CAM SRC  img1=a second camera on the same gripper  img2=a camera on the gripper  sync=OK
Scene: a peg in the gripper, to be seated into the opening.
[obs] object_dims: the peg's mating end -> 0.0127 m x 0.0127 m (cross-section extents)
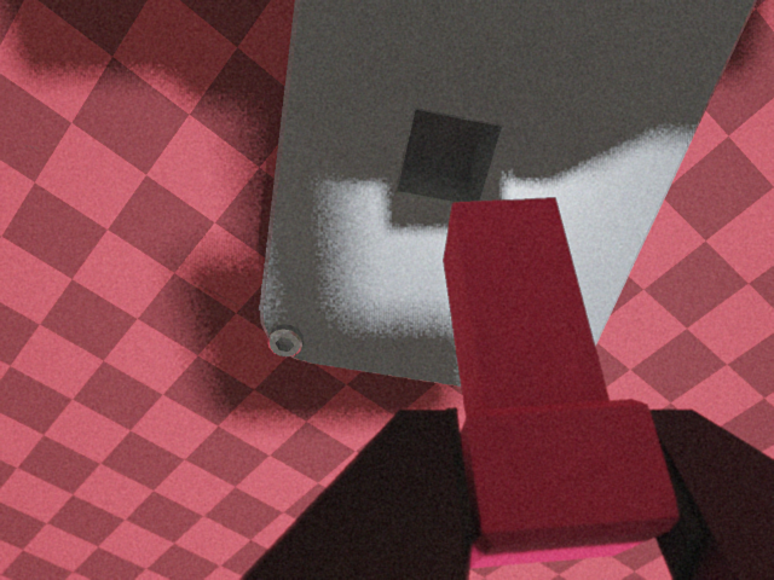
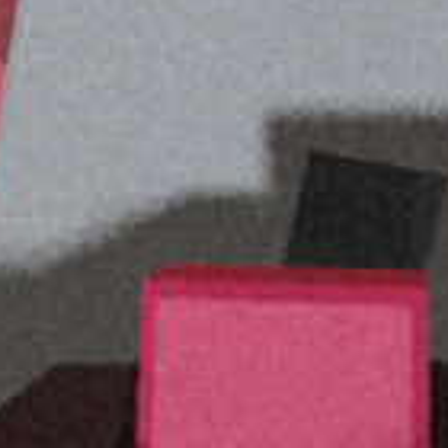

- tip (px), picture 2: [320, 348]
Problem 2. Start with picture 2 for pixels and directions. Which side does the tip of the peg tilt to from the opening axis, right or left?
right
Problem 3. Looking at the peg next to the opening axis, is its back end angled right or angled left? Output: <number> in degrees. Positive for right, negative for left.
-3
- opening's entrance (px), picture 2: [364, 226]
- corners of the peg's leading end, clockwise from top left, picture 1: [451, 200], [555, 194], [533, 252], [442, 257]
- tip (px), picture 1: [495, 228]
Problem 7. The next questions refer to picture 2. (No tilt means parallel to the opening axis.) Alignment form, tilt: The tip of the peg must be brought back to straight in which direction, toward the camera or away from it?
The tip must be brought back 28° toward the camera.
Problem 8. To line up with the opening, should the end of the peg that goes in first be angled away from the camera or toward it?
toward
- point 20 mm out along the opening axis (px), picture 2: [375, 361]
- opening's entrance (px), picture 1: [448, 160]
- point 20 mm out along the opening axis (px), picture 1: [460, 217]
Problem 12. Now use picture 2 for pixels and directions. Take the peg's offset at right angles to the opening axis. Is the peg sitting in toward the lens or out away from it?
in
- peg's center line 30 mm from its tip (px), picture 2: [292, 413]
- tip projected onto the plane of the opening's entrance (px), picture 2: [316, 213]
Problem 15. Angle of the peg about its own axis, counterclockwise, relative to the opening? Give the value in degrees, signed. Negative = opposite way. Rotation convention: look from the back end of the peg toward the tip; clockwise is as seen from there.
12
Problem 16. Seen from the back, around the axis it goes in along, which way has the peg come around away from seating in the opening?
Counterclockwise
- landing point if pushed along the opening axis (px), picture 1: [477, 169]
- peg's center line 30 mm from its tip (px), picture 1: [541, 459]
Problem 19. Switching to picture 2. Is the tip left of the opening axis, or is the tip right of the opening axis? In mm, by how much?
left, 4.5 mm
